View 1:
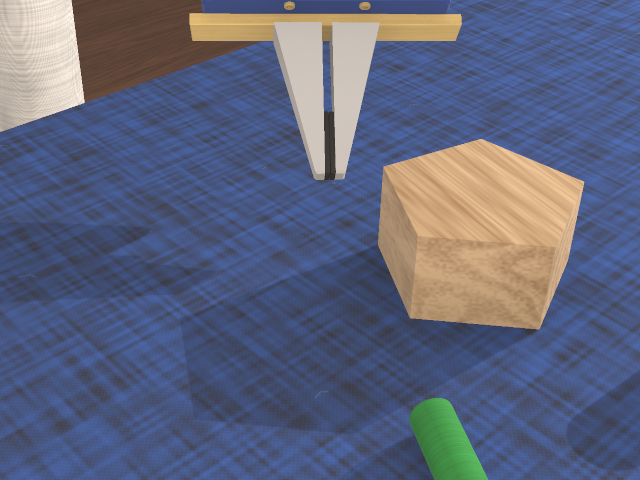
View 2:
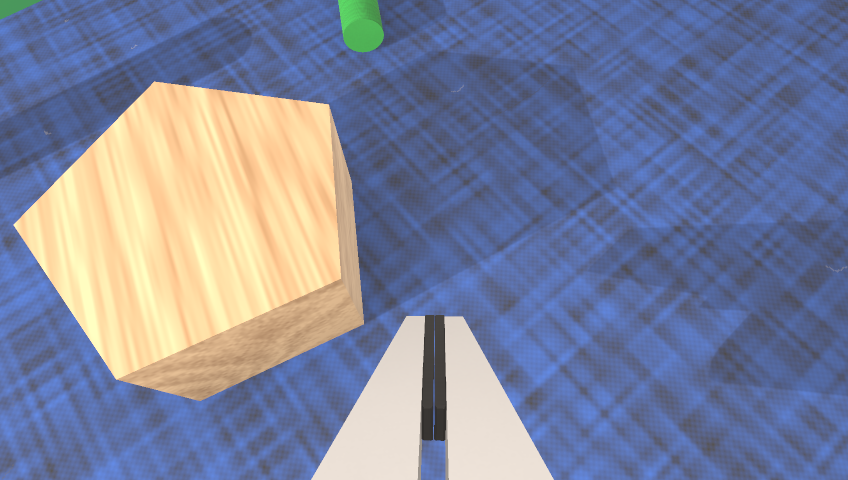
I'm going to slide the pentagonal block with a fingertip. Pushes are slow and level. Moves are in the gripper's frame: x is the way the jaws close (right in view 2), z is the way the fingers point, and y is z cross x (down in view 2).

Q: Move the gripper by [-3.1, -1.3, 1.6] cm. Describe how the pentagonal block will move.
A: It slides along with almost no turn.
